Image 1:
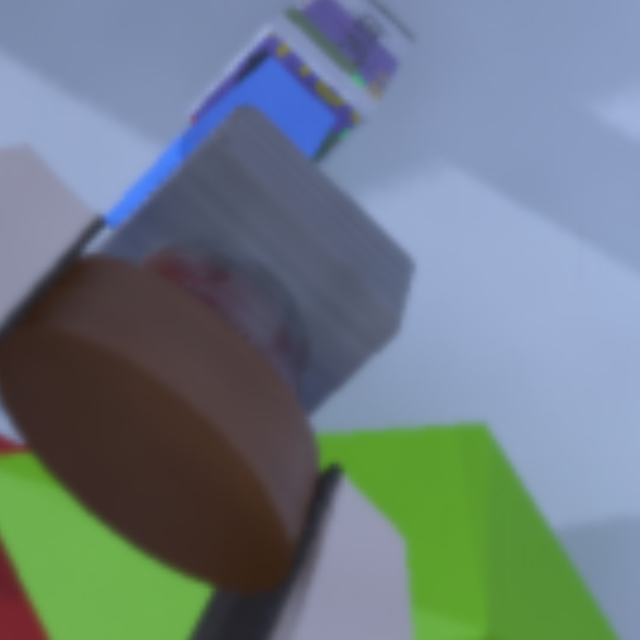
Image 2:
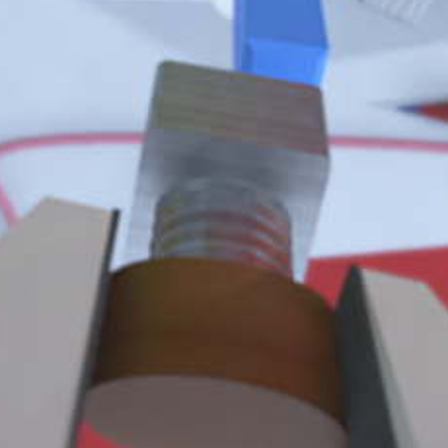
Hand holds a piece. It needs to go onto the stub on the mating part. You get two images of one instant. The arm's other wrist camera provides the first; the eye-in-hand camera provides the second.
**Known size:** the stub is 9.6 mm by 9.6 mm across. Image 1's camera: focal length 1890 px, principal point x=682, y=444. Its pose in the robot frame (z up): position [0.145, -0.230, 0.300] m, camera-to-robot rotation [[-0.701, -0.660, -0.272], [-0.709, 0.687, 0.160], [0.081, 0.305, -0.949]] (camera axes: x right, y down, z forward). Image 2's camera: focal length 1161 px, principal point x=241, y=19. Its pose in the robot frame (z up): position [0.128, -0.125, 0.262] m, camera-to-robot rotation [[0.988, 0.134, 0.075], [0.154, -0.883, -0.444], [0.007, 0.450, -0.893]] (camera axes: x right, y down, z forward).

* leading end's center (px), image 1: x=253, y=262
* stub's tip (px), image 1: x=184, y=222
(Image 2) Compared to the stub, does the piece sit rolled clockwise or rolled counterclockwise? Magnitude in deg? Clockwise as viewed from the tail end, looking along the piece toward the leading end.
clockwise, 2 degrees
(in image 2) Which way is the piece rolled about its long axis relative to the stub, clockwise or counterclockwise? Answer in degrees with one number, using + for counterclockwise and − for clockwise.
-2
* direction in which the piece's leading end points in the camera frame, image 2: [0.01, -0.41, 0.91]
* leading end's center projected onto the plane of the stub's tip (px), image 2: x=227, y=103
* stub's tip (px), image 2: x=280, y=84
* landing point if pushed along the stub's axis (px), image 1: x=267, y=240
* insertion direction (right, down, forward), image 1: [-0.08, -0.30, 0.95]
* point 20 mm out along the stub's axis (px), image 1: x=136, y=277
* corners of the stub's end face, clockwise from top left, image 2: x=254, y=52, x=318, y=60, x=306, y=115, x=244, y=107
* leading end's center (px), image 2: x=226, y=143
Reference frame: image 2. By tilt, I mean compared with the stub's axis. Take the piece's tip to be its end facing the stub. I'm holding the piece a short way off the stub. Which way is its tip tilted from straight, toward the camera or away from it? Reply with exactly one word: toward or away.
away
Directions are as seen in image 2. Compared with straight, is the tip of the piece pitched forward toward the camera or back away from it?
The tip is pitched back away from the camera.
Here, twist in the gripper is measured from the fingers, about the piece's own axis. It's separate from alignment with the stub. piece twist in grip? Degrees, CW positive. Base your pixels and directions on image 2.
-4°
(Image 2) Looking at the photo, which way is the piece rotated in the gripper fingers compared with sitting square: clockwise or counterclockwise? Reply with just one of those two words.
counterclockwise
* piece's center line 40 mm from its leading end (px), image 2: x=214, y=403
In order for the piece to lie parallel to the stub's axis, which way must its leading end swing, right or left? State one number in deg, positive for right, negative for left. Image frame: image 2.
-1
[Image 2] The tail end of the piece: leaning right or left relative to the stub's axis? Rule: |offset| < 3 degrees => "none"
none
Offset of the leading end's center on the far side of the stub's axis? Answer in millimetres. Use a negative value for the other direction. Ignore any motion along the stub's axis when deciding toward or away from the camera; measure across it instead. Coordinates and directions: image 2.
+2
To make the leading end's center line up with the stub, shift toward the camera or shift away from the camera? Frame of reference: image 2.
toward
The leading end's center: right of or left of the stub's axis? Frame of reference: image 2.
left
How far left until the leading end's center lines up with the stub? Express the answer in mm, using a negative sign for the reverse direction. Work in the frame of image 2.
-6
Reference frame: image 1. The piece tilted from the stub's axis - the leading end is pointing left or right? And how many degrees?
right, 1 degree
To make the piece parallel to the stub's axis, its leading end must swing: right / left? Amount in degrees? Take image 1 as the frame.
left, 1 degree
